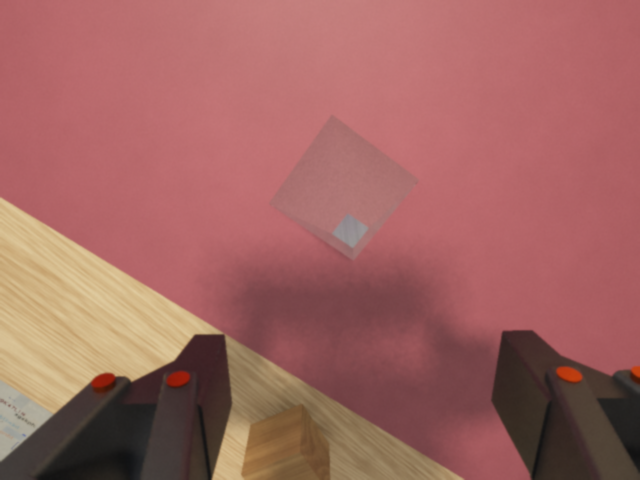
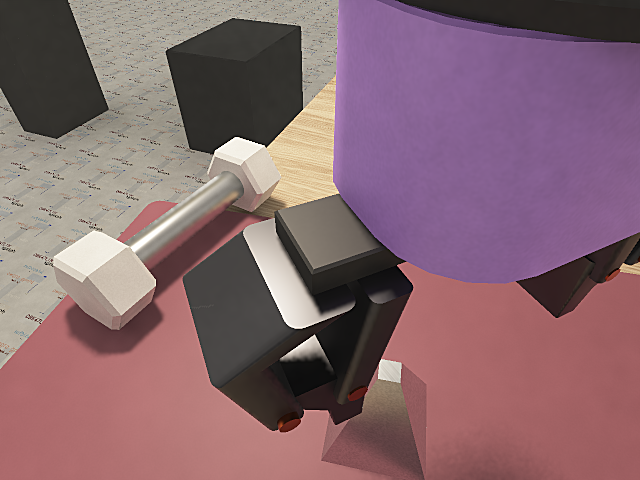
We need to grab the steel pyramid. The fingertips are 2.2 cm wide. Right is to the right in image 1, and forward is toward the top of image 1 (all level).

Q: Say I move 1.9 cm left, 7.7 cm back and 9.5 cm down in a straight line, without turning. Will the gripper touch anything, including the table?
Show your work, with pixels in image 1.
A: Path of the gripper's tip: [362, 369] to [303, 374]
Height above the table: 10.3 cm to 0.7 cm
Nothing is in the way.
Answer: No
